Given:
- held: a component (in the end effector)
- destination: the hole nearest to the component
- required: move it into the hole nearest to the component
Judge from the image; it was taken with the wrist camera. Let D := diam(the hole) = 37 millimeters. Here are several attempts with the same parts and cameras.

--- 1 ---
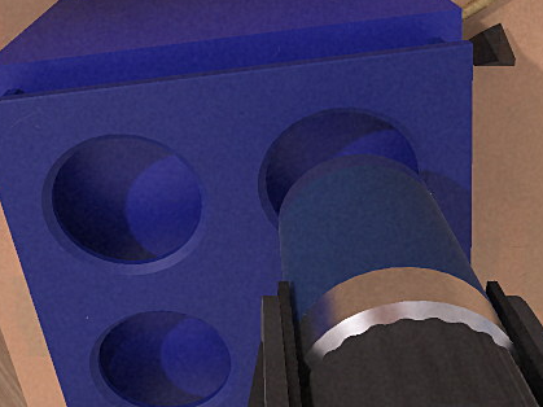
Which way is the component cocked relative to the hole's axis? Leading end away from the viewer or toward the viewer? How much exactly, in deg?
0°

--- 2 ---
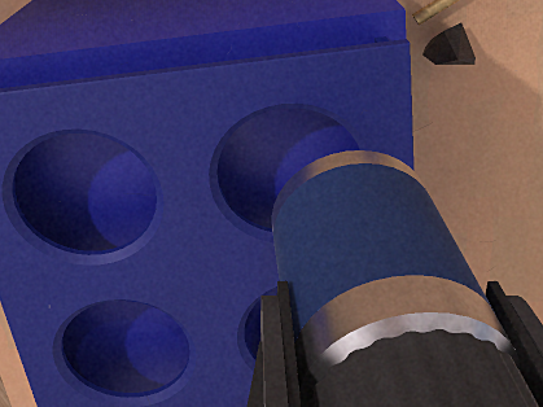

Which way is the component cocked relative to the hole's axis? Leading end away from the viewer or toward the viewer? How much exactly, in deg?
toward, 4°

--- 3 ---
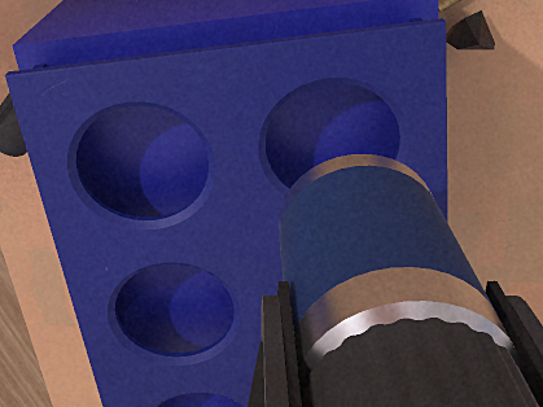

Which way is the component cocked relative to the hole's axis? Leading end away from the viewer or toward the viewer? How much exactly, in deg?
0°
